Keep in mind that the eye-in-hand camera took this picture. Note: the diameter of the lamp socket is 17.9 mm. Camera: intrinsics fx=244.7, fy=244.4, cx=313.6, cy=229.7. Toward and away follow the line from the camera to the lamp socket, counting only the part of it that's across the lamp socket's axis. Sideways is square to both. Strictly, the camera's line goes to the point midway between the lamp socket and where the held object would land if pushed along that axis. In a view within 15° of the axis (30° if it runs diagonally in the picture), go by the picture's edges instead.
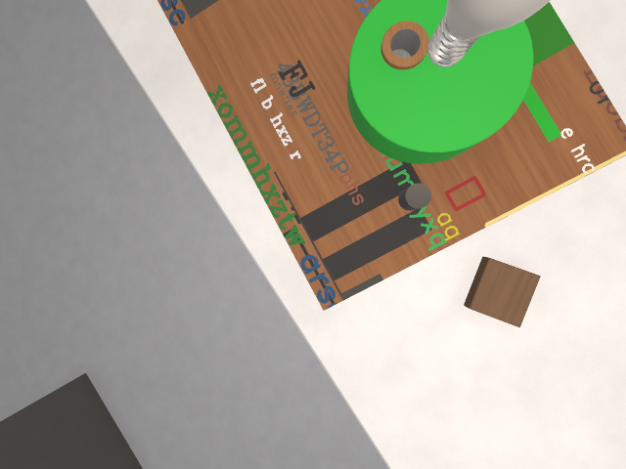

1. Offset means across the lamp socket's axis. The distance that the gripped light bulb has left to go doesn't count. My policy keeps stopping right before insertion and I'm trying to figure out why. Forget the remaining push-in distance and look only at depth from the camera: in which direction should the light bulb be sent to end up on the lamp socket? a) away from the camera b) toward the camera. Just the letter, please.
a

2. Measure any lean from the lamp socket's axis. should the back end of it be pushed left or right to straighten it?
left

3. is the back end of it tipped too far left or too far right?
right

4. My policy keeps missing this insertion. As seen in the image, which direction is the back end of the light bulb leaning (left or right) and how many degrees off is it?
Right, 5 degrees

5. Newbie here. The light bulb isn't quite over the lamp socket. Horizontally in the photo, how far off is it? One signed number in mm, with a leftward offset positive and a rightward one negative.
-20.0 mm
